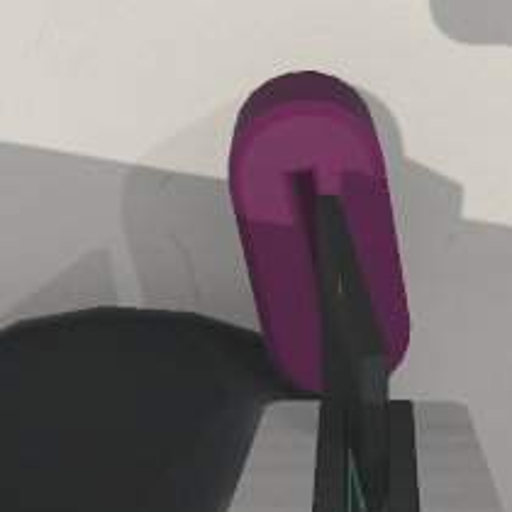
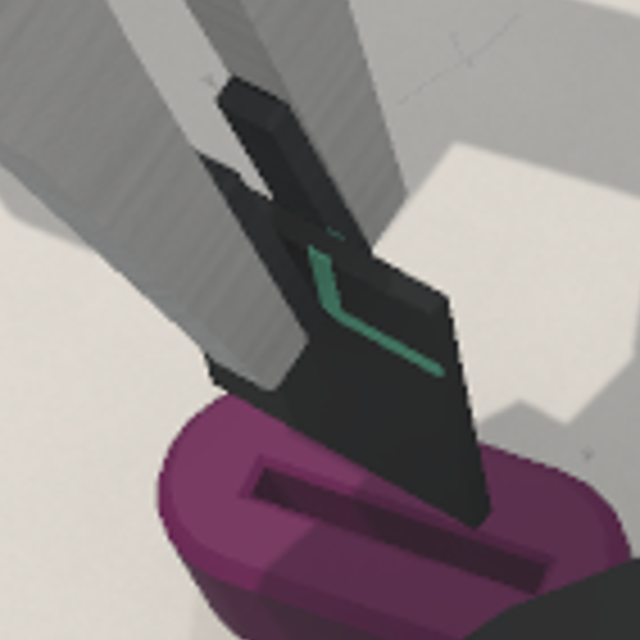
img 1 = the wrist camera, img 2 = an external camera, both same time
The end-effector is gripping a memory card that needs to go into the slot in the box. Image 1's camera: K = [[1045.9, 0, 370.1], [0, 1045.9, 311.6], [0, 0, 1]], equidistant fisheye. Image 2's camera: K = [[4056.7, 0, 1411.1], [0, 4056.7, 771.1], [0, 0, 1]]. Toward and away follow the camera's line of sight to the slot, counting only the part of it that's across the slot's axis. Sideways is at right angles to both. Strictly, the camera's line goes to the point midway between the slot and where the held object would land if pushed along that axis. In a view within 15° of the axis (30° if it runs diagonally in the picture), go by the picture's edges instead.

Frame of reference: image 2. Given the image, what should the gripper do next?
Swing the memory card's back end 5° left, pivoting on its leading end. Turn it 9° counterclockwise, as seen from its back end. Shift the memory card 2.0 mm towards the camera. Then guide it straight in.
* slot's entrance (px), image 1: (319, 270)
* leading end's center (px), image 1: (328, 295)
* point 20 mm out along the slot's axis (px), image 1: (325, 353)
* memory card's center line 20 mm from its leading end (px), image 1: (354, 399)
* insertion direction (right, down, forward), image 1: [-0.07, -0.45, 0.89]
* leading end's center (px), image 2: (352, 448)
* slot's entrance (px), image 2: (397, 527)
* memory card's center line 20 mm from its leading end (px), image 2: (316, 314)
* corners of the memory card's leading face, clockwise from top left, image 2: (229, 365), (492, 511), (476, 532), (213, 385)
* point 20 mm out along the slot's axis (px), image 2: (341, 411)
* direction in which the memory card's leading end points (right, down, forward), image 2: [-0.11, 0.41, 0.90]
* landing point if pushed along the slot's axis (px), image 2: (382, 509)
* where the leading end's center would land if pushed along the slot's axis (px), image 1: (325, 255)

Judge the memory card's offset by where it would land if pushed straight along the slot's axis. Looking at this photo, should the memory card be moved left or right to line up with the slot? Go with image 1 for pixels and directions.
It should be moved left.

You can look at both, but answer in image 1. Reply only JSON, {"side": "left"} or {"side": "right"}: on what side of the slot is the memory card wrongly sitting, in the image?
{"side": "right"}
